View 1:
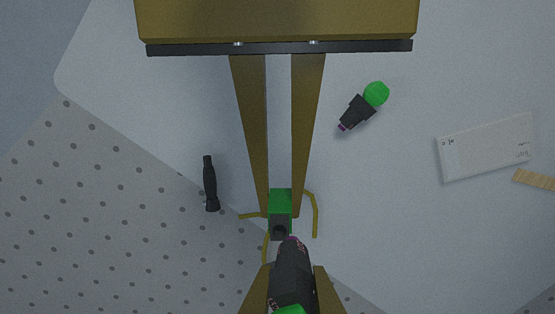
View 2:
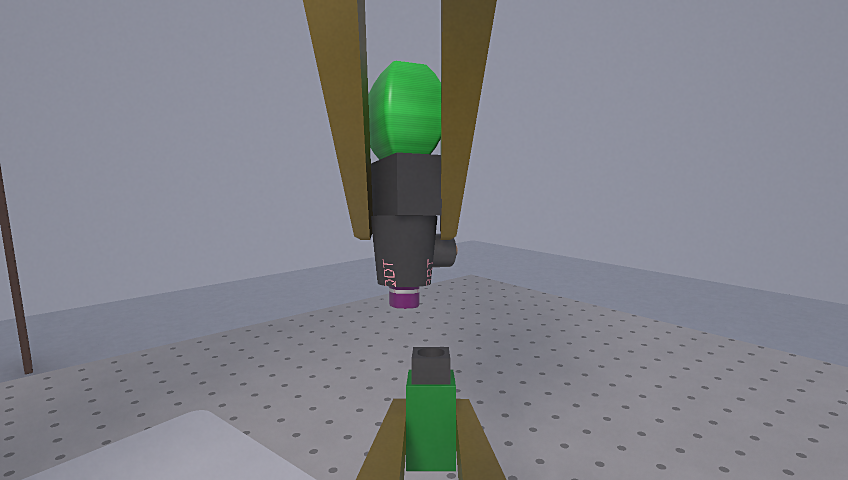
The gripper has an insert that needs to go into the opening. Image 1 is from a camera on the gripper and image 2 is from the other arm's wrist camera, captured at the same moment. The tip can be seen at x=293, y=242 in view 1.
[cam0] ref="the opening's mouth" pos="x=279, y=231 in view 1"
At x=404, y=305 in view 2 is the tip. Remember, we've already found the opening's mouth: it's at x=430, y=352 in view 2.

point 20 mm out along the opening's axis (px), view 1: x=278, y=259
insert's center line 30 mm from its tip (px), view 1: x=293, y=293
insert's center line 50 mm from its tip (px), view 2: x=403, y=125
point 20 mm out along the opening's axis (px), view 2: x=430, y=283
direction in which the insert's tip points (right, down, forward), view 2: [0.00, 1.00, 0.03]
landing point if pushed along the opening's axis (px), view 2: x=404, y=357
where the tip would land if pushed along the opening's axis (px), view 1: x=292, y=223
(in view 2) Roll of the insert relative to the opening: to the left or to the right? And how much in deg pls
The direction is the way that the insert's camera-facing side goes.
right, 22.9°
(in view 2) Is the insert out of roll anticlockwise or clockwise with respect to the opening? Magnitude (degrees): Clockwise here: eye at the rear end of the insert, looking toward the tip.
anticlockwise, 22.9°
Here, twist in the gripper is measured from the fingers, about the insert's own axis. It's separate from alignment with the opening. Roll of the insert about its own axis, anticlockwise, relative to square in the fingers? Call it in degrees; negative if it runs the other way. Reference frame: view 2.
22.9
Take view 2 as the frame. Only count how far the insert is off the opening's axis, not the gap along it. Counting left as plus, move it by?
-7.6 mm
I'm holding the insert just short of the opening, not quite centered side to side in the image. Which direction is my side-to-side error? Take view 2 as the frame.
Leftward.
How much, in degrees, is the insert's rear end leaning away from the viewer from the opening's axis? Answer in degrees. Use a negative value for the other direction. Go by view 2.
0.0
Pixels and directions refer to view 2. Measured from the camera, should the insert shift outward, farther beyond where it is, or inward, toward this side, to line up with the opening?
Outward
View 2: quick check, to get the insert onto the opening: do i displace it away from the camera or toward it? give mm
away from the camera, 5.6 mm
